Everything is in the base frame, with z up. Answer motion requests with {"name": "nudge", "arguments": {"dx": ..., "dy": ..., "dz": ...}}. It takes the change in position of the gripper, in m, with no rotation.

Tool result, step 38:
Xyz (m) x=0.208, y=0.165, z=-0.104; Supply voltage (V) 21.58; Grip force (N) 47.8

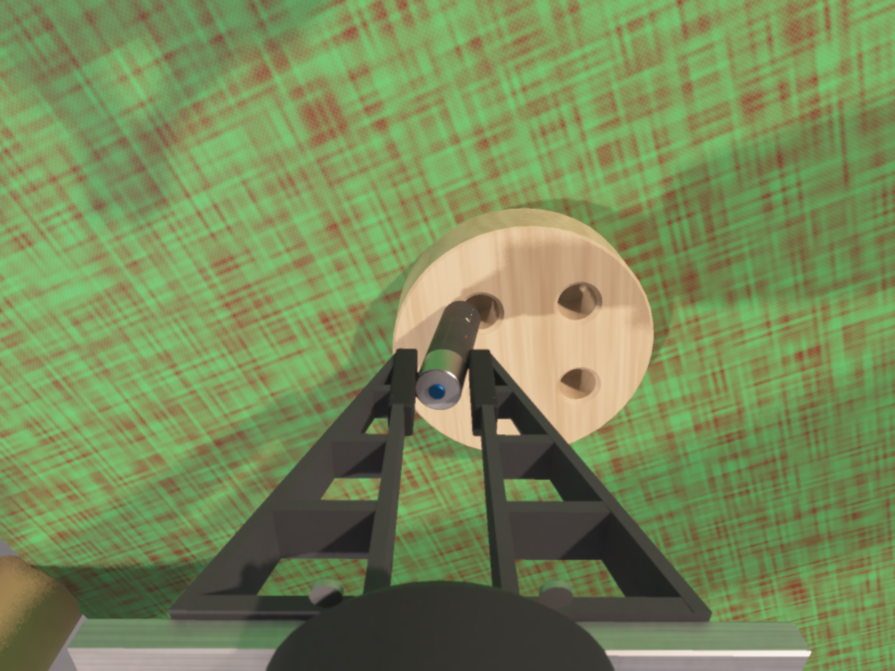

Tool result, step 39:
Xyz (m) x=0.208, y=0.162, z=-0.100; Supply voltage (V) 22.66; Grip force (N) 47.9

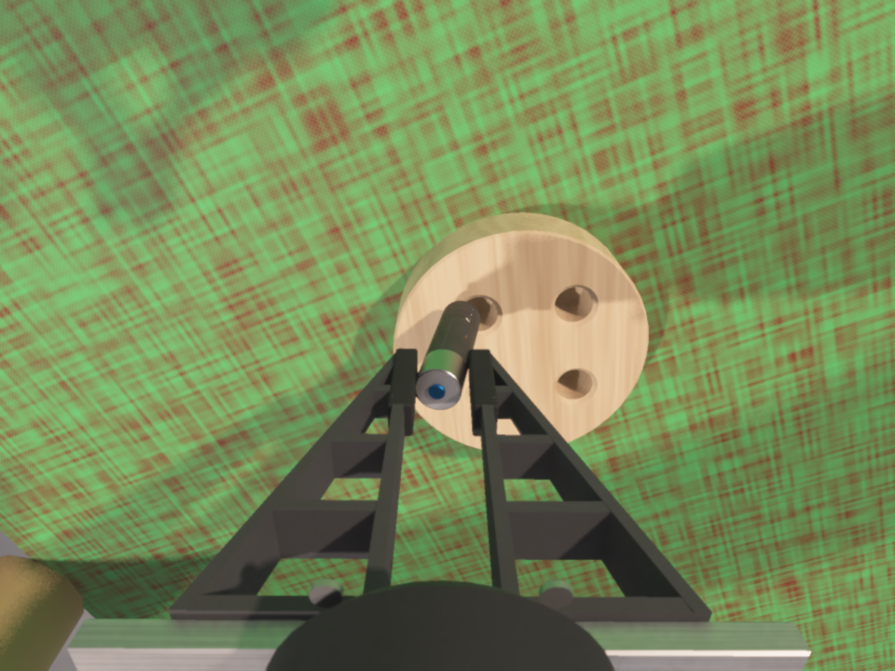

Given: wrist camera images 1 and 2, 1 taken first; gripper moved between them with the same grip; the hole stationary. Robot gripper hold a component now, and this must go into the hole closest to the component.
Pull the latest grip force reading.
47.9 N
